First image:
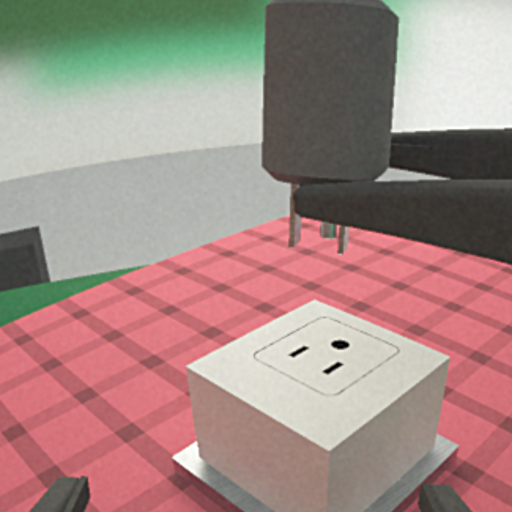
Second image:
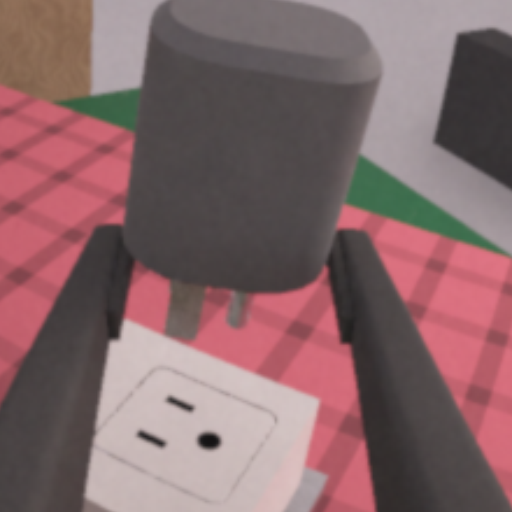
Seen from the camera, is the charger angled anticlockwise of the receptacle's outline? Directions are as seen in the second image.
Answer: Yes
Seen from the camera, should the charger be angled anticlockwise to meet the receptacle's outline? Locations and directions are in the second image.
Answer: No
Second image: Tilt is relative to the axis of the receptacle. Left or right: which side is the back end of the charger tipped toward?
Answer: Right
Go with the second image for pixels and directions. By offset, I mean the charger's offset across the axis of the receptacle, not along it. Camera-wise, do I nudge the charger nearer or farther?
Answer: nearer
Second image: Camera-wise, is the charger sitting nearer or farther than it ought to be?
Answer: farther
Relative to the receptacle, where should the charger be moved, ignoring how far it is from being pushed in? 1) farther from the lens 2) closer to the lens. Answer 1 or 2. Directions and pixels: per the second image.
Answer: 2
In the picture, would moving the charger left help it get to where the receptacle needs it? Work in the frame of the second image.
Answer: Yes
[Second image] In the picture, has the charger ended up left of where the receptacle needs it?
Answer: No
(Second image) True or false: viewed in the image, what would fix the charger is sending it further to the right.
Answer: False
